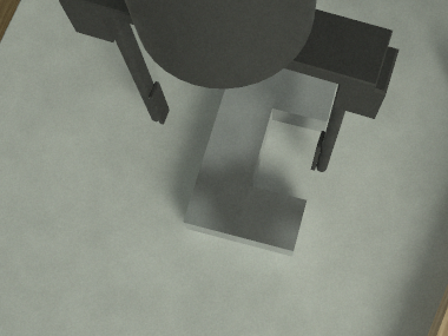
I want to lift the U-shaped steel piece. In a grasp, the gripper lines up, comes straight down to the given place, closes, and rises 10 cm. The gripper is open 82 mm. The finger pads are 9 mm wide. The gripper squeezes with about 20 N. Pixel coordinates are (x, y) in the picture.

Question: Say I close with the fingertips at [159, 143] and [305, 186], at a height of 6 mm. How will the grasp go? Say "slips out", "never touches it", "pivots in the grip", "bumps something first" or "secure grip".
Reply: secure grip
